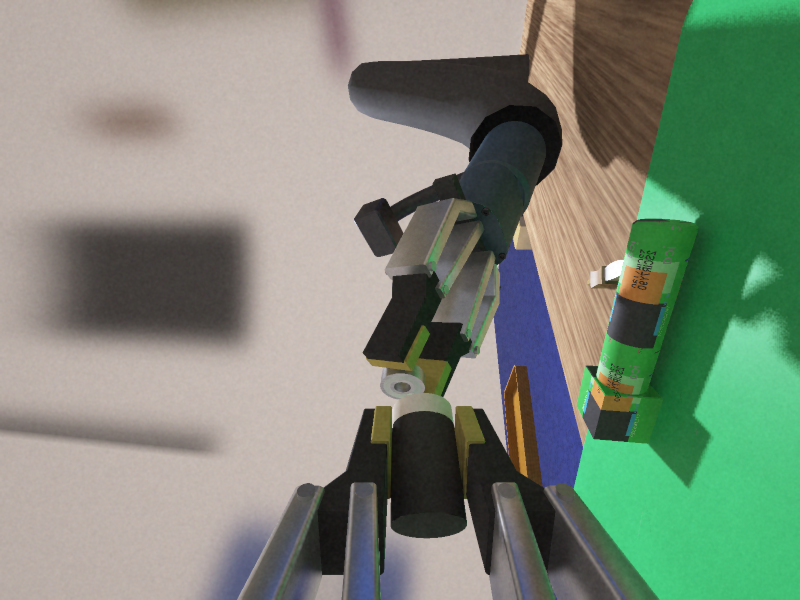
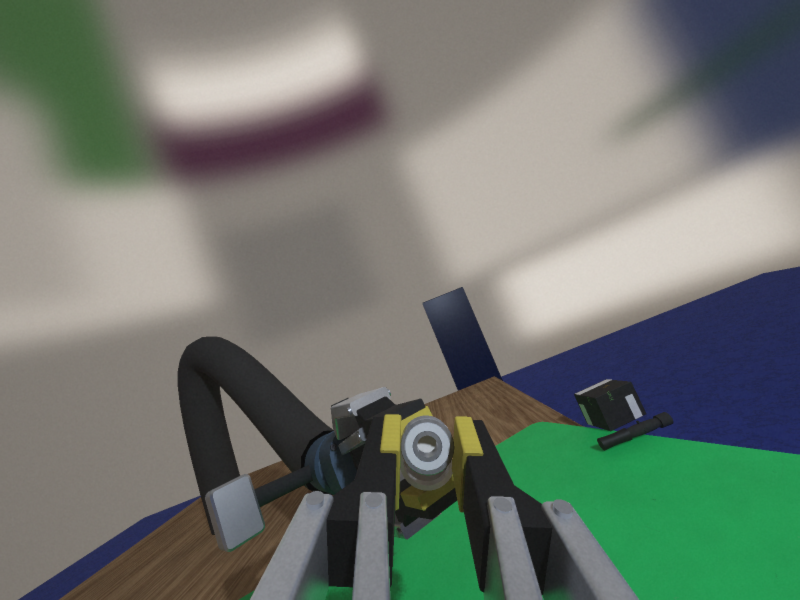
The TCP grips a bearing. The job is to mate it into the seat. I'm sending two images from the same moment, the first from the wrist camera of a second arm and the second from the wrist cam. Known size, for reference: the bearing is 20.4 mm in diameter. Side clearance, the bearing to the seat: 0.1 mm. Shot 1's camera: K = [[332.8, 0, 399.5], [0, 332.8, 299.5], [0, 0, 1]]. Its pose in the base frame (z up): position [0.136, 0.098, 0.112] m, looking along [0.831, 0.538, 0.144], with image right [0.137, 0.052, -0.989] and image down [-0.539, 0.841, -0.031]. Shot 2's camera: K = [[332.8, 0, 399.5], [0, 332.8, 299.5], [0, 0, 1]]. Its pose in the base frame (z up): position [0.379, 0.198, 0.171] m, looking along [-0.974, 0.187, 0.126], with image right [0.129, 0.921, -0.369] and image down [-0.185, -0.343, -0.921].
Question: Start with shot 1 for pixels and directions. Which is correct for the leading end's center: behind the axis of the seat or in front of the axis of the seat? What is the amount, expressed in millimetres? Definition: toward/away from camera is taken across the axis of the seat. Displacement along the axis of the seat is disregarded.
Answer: behind, 2.7 mm

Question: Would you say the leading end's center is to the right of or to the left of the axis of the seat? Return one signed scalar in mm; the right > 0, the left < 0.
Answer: -8.2

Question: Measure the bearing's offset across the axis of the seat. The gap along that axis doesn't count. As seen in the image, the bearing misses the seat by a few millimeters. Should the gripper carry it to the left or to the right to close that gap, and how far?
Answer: To the right, 8.2 mm
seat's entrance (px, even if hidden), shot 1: (422, 410)
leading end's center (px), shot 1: (402, 387)
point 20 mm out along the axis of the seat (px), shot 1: (419, 371)
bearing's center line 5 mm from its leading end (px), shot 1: (403, 378)
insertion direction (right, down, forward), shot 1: [0.00, 0.64, -0.77]
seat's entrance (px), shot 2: (426, 459)
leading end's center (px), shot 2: (426, 442)
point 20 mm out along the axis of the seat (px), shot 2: (429, 469)
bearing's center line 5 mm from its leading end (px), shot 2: (427, 445)
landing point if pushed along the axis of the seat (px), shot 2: (424, 437)
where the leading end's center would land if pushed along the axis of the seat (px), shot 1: (402, 414)

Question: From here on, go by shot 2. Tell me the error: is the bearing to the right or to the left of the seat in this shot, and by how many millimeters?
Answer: To the left, 0.7 millimeters
